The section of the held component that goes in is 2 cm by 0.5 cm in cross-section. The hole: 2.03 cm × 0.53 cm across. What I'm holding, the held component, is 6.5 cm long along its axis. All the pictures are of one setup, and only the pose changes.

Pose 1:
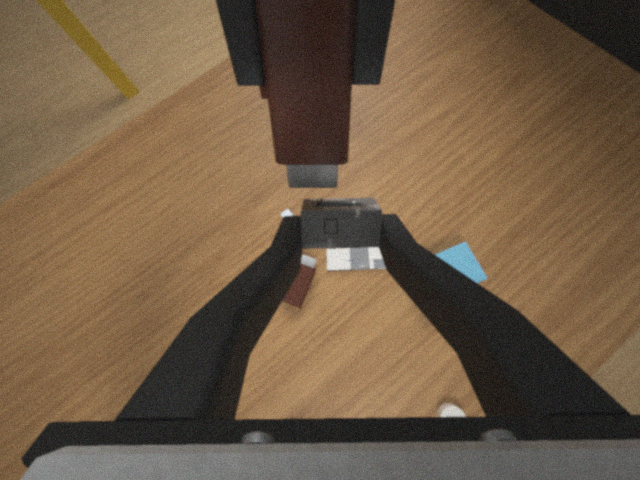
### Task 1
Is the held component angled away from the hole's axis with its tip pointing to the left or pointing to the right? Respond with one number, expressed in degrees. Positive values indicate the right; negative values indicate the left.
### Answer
0
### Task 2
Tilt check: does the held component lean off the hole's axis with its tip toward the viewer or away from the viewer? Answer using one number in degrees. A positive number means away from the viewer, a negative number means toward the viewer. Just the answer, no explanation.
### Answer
17
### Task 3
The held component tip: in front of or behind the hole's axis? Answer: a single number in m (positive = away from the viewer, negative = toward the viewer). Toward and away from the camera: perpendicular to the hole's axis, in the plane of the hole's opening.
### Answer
0.0040
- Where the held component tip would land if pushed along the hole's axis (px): (313, 201)
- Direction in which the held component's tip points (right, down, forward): [0.02, 0.75, 0.66]

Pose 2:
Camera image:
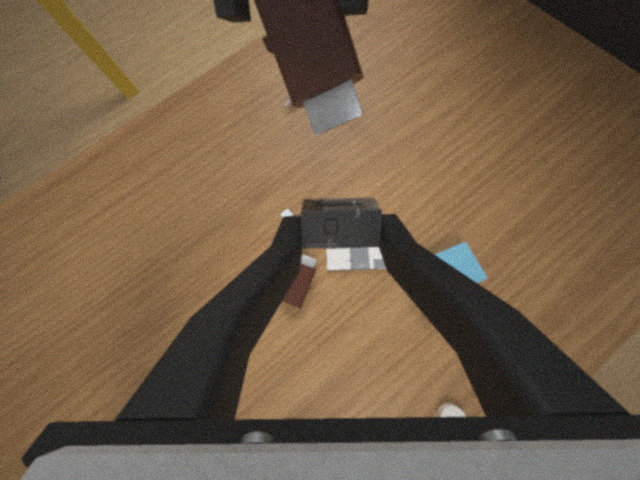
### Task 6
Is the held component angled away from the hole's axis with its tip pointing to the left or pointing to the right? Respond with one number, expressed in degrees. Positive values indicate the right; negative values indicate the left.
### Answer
20
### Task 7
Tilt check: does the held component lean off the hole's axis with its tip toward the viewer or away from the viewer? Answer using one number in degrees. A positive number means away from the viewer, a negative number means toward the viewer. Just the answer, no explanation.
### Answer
-9
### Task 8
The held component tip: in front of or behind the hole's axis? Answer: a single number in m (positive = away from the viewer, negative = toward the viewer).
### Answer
0.0062
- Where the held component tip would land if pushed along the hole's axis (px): (339, 199)
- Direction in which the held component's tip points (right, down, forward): [0.35, 0.91, 0.23]

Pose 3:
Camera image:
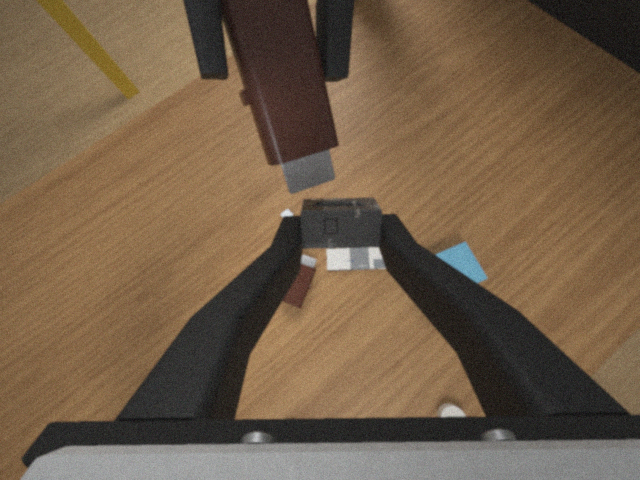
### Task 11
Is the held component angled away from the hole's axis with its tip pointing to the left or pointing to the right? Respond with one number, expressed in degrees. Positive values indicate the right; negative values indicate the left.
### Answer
13
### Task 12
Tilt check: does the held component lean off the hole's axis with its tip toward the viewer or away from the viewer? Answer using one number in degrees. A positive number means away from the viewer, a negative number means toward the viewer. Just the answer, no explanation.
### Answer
-1
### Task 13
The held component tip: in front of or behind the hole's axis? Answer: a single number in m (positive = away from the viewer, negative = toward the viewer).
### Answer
0.0007
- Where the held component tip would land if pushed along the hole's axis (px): (312, 203)
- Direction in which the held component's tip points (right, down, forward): [0.24, 0.89, 0.38]

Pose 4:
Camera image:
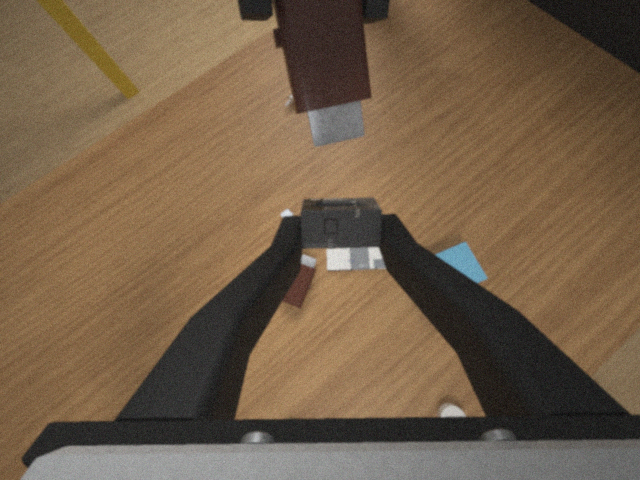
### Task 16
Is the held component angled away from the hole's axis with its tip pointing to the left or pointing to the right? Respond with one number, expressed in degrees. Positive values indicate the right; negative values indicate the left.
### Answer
10
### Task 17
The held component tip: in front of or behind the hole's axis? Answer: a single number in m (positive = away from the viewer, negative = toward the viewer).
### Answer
0.0034
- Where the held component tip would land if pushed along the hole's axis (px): (338, 201)
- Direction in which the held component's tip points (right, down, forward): [0.19, 0.90, 0.40]

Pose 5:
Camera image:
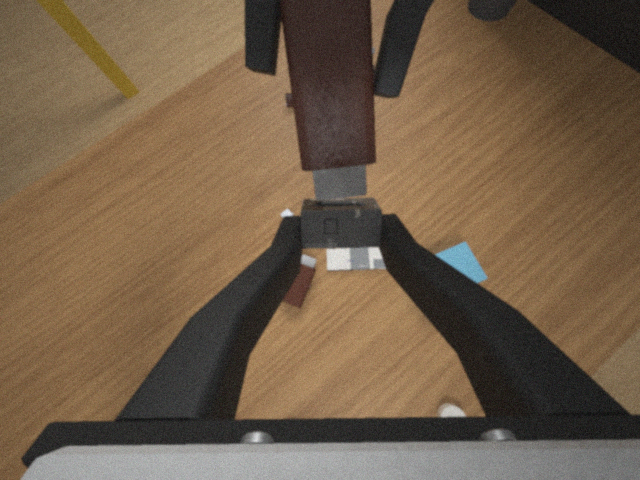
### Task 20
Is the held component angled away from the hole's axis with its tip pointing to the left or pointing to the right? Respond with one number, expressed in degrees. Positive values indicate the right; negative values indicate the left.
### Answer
5
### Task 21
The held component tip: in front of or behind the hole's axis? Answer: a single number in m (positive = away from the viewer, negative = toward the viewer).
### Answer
-0.0027
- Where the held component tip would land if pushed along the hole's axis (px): (340, 205)
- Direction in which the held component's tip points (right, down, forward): [0.11, 0.91, 0.40]

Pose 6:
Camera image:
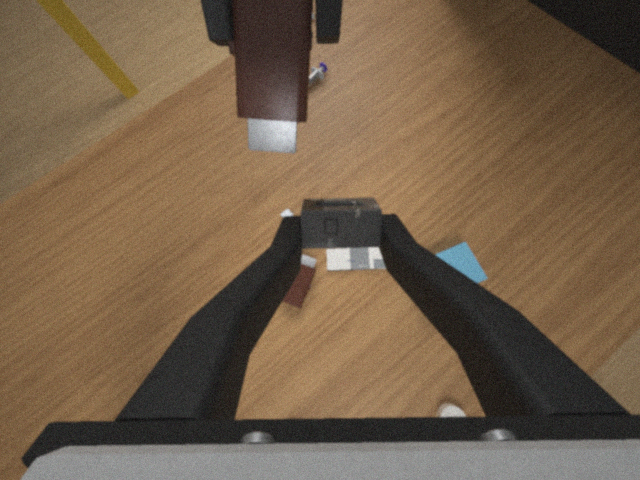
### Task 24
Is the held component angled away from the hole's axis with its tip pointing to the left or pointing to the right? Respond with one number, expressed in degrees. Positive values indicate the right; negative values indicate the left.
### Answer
-5
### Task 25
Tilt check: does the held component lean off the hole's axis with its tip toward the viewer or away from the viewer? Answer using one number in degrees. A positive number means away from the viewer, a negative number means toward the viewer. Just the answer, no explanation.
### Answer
1
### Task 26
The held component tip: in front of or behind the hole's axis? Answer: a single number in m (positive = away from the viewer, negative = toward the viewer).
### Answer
0.0157
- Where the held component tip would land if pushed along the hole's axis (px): (276, 195)
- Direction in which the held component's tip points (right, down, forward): [-0.07, 0.91, 0.42]

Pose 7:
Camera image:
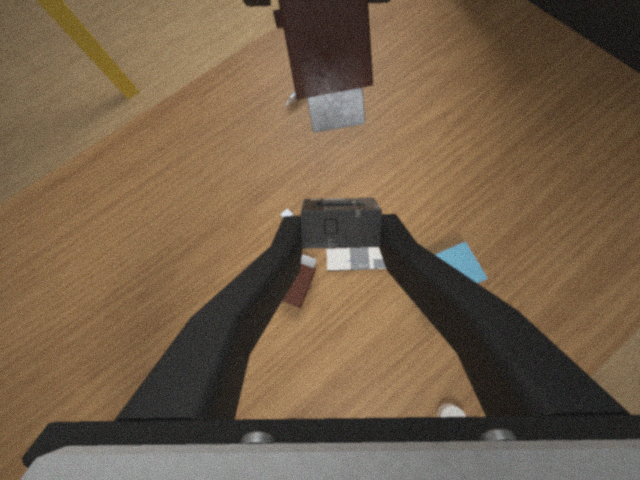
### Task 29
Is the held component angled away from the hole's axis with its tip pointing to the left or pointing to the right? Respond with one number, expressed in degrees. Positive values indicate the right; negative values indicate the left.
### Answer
8
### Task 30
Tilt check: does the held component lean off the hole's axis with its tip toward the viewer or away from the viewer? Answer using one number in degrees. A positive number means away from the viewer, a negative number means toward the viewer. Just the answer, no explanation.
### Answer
7
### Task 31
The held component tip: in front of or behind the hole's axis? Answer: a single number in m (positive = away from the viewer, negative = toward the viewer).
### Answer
0.0046
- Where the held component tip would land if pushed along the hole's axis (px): (338, 200)
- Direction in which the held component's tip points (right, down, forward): [0.16, 0.85, 0.50]

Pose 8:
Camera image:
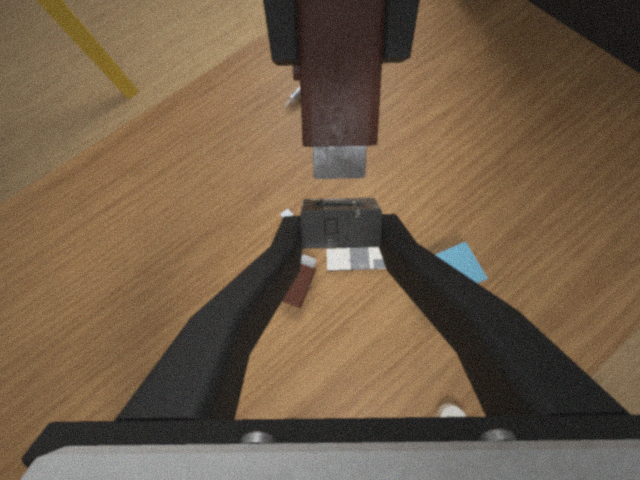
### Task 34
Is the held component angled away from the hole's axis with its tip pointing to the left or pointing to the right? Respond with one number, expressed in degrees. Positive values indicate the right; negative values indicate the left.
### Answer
0
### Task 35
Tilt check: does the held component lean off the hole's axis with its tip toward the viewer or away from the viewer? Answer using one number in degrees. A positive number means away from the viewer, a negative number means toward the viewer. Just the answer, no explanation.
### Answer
0
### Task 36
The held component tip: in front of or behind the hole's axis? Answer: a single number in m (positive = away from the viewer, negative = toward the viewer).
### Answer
0.0000
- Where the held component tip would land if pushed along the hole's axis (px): (339, 203)
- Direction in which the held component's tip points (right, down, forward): [0.02, 0.91, 0.41]
